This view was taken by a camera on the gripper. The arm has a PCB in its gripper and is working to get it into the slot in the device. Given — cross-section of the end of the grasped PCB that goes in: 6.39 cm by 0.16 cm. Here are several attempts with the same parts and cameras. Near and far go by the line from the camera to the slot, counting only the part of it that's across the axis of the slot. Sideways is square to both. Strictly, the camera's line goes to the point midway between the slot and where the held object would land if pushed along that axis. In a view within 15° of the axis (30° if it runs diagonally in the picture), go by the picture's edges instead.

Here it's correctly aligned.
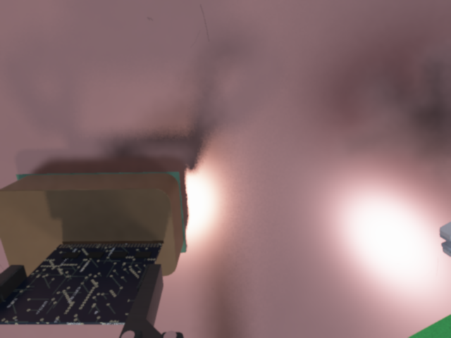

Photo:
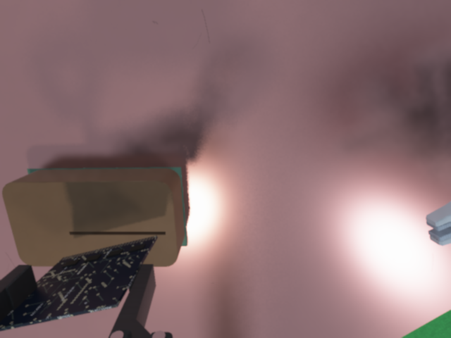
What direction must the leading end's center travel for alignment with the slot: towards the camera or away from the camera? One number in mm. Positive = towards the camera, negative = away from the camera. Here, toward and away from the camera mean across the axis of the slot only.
2.7
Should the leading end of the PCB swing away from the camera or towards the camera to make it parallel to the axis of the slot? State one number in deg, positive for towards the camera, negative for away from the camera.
1
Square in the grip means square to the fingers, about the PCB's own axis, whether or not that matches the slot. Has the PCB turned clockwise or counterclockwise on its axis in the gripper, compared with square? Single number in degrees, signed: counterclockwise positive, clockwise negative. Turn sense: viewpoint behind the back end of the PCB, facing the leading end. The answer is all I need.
14
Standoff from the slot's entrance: 12.0 mm

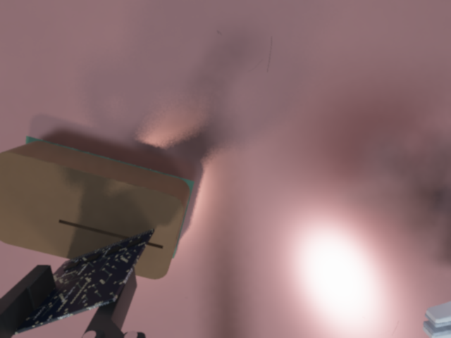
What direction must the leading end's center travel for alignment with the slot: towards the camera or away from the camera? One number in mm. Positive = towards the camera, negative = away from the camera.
8.0
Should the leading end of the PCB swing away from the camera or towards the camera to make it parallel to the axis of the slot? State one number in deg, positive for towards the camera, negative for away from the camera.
1
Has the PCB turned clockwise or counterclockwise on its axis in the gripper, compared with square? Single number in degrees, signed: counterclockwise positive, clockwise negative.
21
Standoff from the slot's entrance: 0.4 mm

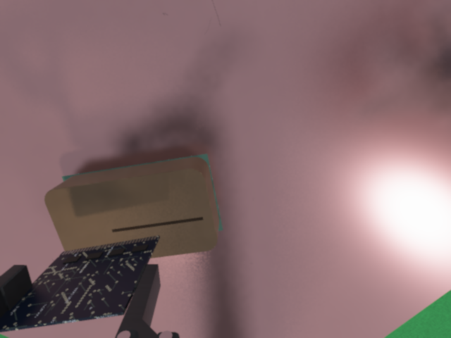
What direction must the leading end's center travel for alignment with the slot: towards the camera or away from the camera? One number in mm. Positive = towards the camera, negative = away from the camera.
14.8
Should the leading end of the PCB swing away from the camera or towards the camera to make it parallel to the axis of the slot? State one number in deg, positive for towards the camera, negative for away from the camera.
-1
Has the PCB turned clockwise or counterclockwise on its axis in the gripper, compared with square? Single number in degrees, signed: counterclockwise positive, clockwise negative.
11
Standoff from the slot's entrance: 20.6 mm

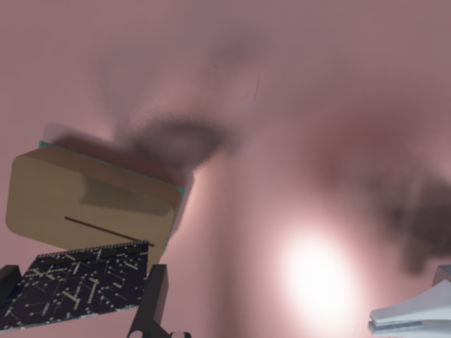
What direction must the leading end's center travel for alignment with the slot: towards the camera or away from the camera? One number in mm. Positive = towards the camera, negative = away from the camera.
-3.2
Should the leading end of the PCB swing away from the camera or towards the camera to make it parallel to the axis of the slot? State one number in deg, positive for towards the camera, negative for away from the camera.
12
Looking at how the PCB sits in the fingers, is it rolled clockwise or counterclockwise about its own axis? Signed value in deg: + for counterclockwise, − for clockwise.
0
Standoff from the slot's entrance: 23.6 mm

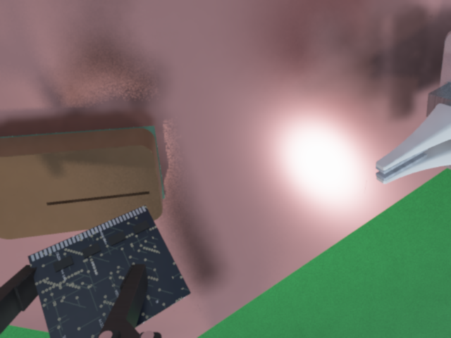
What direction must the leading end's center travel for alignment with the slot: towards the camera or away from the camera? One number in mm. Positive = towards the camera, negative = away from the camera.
-3.1
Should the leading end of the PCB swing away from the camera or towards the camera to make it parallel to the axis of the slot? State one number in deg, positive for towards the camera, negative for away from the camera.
-15
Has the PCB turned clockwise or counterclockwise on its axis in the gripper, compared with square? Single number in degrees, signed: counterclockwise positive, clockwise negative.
-13
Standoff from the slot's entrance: 32.2 mm

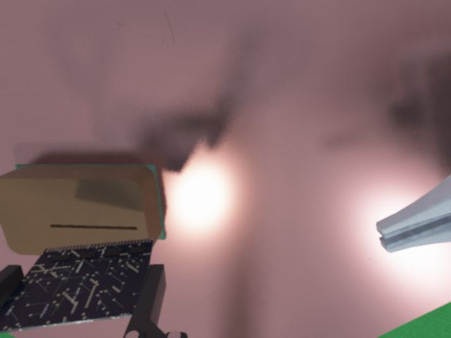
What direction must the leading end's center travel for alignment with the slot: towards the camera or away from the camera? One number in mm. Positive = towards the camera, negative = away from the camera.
-14.2
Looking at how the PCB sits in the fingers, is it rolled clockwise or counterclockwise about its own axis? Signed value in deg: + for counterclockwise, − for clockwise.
0
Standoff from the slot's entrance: 21.4 mm

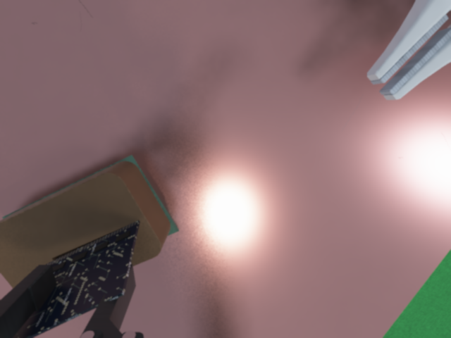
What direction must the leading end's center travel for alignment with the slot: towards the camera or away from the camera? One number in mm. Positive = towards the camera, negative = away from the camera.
-3.3
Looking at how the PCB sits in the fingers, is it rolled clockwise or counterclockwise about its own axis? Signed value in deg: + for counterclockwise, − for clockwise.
22
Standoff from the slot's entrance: 4.7 mm
